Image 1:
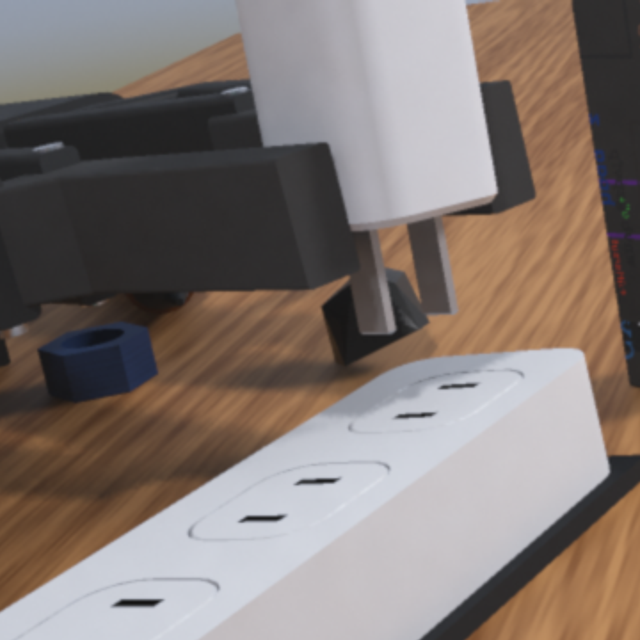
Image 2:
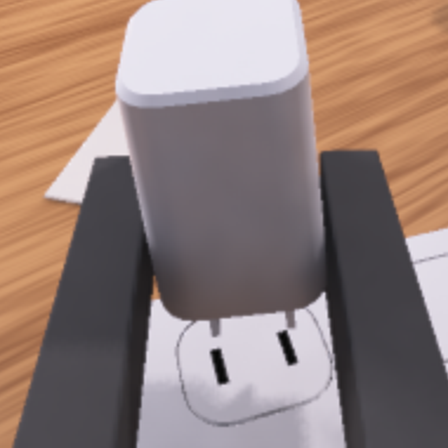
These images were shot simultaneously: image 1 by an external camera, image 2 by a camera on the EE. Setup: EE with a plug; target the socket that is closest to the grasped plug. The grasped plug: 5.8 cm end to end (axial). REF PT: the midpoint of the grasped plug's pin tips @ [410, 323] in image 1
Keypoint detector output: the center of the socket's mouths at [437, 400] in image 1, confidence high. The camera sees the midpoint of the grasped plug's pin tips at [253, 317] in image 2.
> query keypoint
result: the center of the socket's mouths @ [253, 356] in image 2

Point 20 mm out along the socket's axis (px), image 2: [253, 274]
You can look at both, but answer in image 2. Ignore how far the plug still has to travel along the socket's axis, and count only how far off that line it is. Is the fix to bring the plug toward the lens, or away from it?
Away from the lens, 1.8 mm.
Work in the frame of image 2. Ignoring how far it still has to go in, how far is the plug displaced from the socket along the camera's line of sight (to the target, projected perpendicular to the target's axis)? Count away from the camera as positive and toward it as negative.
-1.8 mm
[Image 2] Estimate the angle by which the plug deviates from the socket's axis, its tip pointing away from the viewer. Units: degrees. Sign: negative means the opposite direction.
1.2
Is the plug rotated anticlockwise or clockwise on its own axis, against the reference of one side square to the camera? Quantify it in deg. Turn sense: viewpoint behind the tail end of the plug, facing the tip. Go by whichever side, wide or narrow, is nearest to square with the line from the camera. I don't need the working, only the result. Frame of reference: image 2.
Clockwise, 5.8°
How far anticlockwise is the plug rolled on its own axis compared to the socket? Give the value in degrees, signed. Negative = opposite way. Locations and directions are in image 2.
-14.2
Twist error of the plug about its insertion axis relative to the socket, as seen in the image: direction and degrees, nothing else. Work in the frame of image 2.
clockwise 14.2°
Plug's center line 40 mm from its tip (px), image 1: [360, 52]
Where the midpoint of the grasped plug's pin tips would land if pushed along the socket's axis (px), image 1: [429, 400]
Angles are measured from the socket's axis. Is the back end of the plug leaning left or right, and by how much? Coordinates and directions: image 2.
Left, 5.7°
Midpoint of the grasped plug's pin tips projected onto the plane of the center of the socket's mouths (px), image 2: [253, 366]
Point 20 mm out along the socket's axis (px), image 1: [405, 272]
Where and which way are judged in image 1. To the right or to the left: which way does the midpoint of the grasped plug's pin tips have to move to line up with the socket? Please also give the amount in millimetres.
Right, 1.1 mm
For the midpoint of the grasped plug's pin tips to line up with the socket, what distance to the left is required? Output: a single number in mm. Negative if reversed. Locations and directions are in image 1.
-1.1
